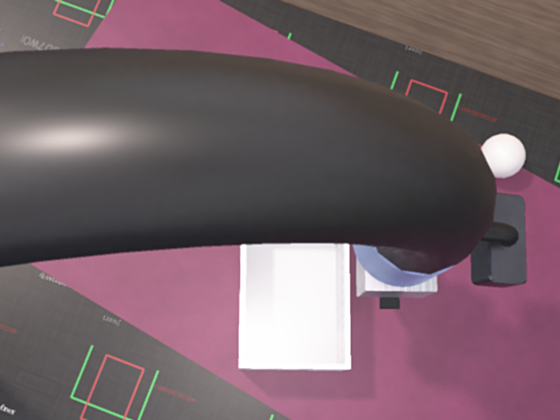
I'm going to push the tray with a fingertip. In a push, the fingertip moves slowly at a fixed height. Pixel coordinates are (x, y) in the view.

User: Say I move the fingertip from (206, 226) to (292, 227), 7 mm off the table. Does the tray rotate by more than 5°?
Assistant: Yes.
